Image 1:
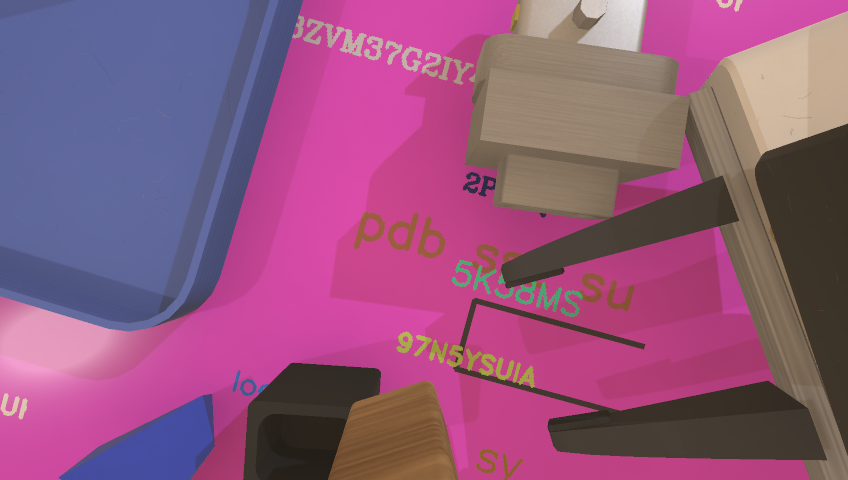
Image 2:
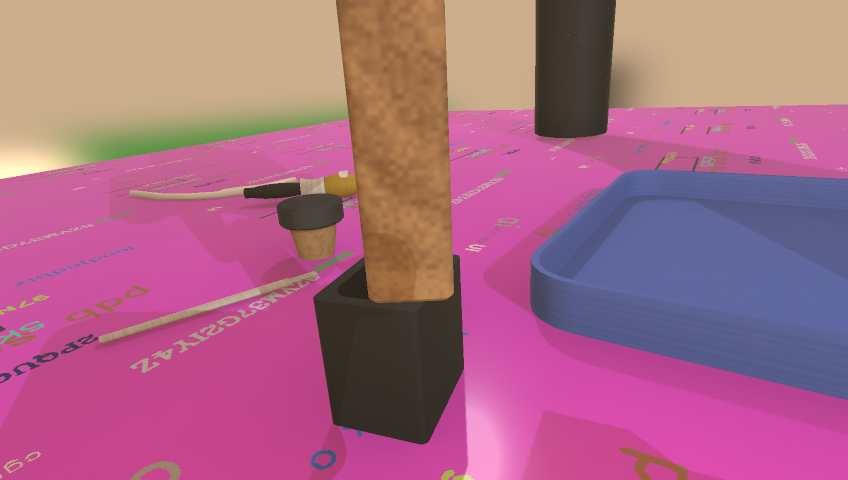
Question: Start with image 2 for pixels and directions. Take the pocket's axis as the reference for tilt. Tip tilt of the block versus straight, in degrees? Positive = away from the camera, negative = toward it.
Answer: +3°

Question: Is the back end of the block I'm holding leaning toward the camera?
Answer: Yes.

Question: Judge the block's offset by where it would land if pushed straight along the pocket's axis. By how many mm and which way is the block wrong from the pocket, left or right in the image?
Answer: 4.2 mm right

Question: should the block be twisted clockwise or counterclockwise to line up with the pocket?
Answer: clockwise

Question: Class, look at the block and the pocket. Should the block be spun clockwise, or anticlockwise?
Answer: clockwise

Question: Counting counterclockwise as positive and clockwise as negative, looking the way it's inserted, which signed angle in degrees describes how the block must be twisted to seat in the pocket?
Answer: -20°

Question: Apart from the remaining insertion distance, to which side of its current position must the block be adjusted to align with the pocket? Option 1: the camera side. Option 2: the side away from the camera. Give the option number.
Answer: 2
